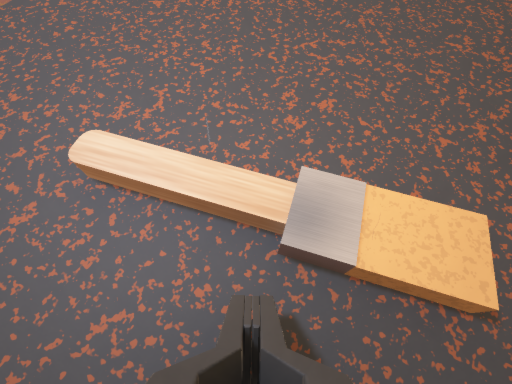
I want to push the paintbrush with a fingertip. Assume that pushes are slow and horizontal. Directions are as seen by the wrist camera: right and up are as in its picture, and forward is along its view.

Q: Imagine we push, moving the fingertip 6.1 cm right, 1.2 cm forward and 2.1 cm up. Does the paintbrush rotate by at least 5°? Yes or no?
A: Yes

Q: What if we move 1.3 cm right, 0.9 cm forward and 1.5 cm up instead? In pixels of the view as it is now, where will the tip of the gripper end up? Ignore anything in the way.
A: (289, 267)
